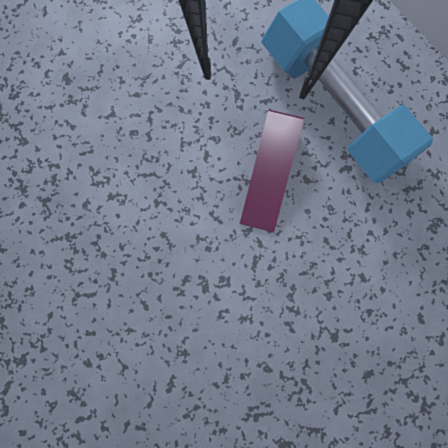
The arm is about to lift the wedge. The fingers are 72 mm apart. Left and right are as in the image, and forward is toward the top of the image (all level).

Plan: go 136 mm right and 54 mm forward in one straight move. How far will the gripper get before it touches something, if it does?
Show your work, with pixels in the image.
Path of the gripper's tip: [254, 87] to [417, 27]
Height above the table: 111 mm to 111 mm
Nothing is in the way.
Answer: All the way
